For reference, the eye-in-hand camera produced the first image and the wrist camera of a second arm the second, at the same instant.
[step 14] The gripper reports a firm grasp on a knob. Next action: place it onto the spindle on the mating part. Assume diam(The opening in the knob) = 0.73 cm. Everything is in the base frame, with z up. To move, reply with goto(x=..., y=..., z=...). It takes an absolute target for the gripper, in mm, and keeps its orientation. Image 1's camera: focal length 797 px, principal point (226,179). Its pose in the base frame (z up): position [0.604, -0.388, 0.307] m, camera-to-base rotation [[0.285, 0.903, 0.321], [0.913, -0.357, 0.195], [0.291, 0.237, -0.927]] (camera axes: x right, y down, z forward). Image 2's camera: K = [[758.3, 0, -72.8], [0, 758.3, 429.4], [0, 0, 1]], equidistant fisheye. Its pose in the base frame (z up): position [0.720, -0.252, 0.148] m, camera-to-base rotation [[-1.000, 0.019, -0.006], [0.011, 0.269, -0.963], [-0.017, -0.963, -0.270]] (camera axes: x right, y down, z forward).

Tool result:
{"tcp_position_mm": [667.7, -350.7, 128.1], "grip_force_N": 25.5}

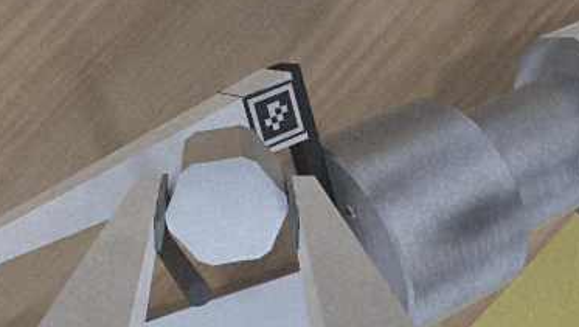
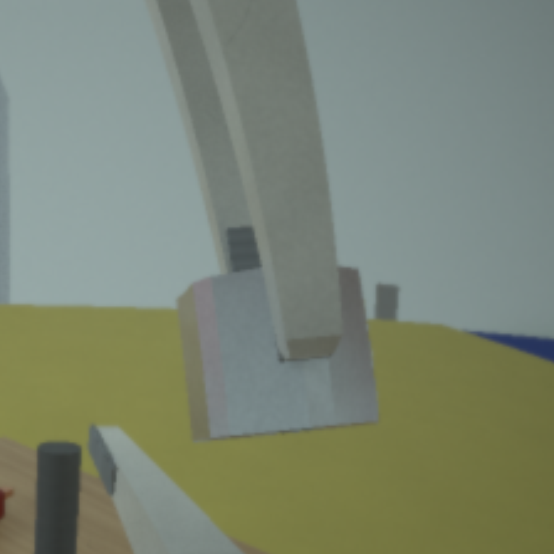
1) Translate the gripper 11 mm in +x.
goto(x=678.7, y=-350.7, z=128.1)
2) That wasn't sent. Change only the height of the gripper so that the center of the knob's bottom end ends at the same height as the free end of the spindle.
goto(x=667.7, y=-350.7, z=122.0)
